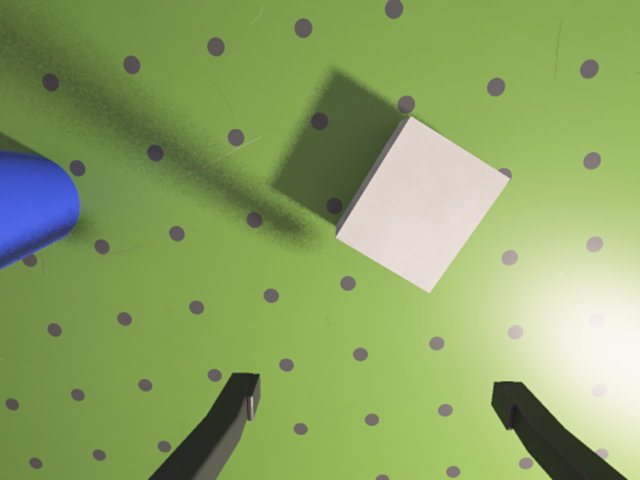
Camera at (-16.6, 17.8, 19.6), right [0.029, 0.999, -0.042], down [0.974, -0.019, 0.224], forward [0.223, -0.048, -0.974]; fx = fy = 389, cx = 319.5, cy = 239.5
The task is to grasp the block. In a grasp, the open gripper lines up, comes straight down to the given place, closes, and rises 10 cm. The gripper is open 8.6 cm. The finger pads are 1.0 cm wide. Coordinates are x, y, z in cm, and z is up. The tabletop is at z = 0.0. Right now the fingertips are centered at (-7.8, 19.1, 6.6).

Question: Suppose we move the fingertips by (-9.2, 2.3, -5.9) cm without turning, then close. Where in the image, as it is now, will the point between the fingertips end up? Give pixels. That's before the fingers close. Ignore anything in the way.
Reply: (413, 138)

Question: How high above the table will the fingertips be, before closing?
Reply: 0.7 cm

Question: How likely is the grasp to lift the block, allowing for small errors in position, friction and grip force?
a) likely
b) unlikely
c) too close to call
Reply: b

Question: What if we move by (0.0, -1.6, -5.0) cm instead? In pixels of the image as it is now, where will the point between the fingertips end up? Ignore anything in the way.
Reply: (333, 329)

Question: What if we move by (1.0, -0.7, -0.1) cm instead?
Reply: (356, 409)

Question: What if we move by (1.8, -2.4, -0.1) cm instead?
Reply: (312, 428)

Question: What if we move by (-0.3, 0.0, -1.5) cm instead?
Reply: (371, 360)

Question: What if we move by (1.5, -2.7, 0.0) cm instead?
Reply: (305, 422)
